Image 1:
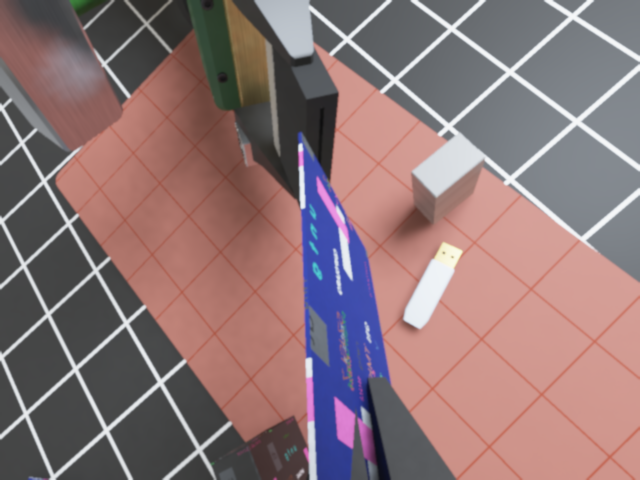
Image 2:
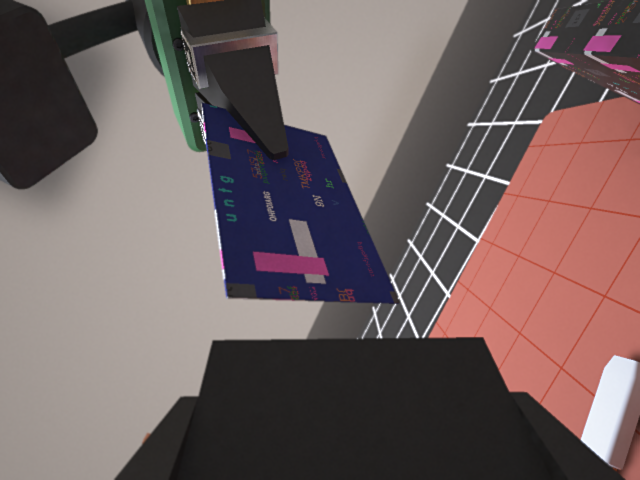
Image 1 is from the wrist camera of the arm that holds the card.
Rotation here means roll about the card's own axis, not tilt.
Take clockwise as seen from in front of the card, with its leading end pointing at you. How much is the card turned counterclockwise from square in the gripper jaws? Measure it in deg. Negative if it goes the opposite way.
-23
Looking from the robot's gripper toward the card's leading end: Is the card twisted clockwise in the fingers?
No
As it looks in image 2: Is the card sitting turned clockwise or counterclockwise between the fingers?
Clockwise
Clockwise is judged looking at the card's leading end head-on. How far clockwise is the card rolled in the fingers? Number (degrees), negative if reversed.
23
